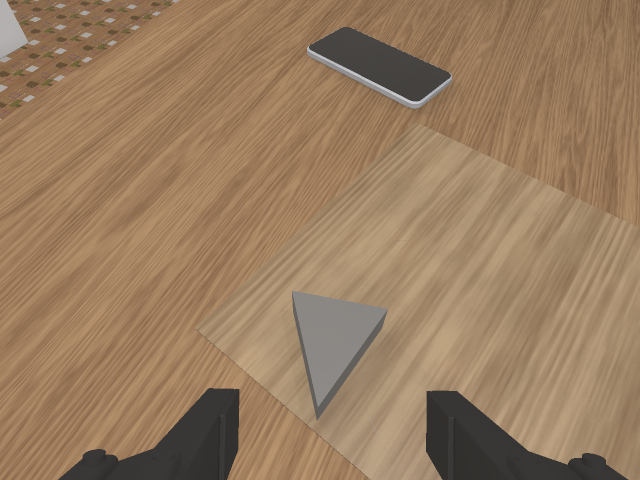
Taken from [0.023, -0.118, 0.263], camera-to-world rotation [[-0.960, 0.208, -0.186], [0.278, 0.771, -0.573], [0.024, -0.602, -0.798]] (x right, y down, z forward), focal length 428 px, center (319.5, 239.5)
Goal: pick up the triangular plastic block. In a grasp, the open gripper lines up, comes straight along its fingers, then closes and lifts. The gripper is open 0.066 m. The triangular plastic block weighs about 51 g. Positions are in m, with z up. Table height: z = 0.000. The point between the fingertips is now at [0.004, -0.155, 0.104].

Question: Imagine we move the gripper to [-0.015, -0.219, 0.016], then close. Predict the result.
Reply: It's held firmly, and lifts cleanly.

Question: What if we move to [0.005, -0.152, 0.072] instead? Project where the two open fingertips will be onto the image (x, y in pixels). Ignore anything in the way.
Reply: [249, 447] and [410, 448]

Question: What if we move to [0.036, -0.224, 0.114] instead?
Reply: [129, 265] and [289, 268]

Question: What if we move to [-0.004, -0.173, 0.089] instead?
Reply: [255, 377] and [416, 379]

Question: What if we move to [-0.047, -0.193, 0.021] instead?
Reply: [333, 365] and [446, 366]

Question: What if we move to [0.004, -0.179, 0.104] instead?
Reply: [228, 356] and [400, 358]

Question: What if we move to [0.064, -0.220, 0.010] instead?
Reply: [140, 378] and [252, 380]
